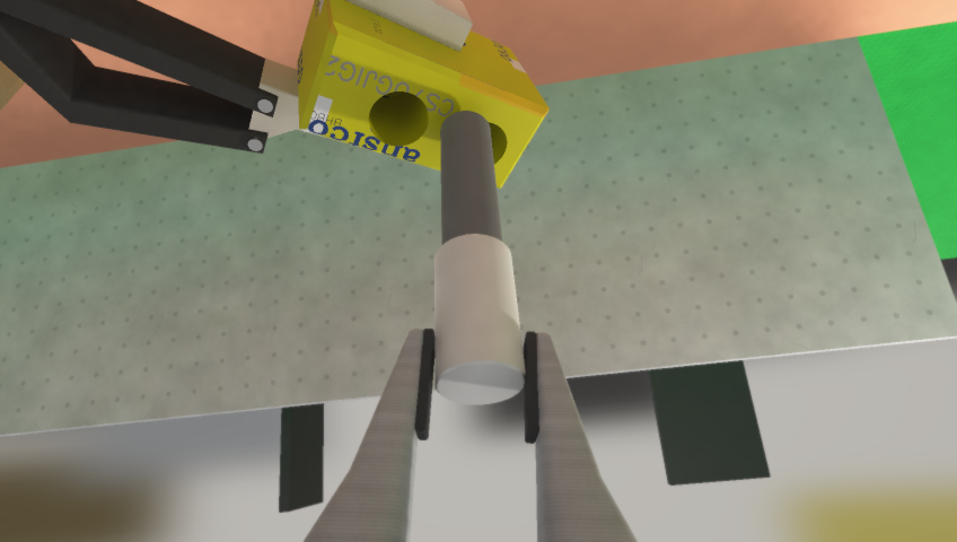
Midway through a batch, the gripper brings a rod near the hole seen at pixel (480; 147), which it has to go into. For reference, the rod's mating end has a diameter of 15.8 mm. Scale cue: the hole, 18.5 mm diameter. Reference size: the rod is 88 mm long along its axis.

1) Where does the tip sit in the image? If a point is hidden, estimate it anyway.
[465, 132]

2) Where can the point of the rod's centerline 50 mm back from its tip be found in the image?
[472, 252]

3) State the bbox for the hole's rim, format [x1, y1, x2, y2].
[453, 121, 506, 170]

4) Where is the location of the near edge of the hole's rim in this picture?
[471, 124]

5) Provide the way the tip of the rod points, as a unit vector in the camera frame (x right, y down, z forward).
[-0.06, -0.78, 0.62]

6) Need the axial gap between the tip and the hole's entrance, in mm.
4.1 mm

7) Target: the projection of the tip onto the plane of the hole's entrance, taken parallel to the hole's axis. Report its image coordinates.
[462, 125]

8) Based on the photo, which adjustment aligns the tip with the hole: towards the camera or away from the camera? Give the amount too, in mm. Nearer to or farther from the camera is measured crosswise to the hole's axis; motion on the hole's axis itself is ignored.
Away, 10.3 mm

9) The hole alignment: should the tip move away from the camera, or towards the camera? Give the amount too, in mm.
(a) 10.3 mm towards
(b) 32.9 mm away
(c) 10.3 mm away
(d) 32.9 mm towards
c

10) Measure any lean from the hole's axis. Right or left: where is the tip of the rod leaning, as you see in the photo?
right

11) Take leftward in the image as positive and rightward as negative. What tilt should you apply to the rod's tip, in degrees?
11.6°
